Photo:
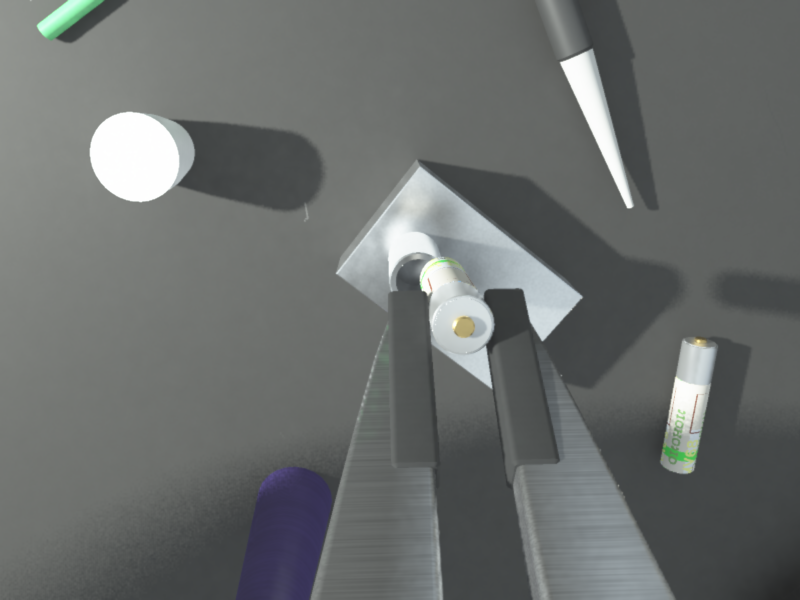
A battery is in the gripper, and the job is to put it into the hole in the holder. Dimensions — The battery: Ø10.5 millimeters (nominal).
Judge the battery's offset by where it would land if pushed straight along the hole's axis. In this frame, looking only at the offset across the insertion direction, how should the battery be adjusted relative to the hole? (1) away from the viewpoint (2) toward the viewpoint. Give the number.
1
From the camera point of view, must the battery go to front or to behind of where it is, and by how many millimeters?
To behind, 1.3 mm
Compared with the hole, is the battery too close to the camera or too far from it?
Too close
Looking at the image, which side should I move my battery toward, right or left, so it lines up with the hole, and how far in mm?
Left, 5.8 mm
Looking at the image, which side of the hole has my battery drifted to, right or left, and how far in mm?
Right, 5.8 mm
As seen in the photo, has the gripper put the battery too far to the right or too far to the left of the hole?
It has put it too far to the right.
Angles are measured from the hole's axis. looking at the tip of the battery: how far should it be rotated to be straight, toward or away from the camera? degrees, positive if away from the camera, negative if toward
-5°
